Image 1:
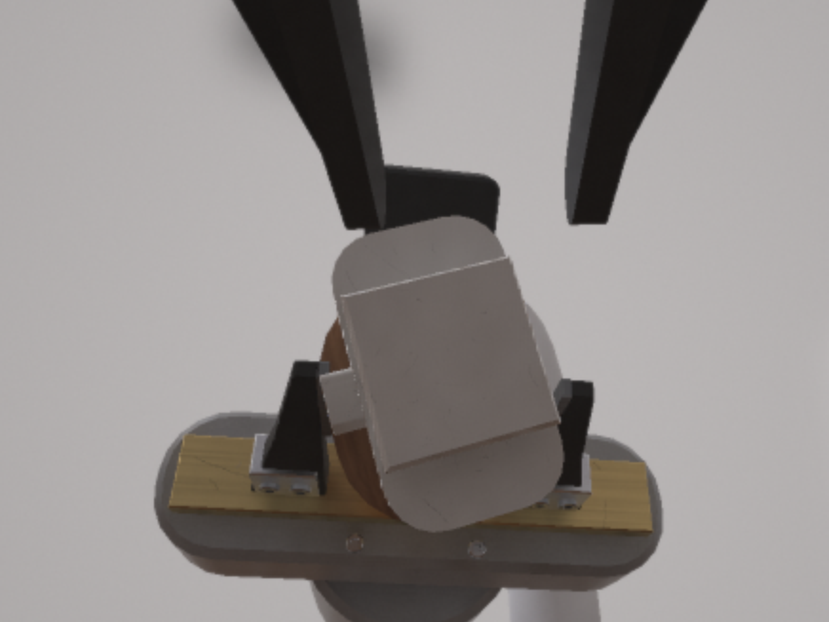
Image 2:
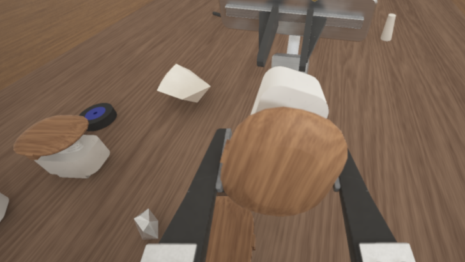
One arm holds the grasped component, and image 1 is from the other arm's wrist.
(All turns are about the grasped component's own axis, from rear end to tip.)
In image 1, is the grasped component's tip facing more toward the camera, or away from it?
toward
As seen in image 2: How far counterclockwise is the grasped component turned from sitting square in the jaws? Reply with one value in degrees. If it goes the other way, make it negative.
-19
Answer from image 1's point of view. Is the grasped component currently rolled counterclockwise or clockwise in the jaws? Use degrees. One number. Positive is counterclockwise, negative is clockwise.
19
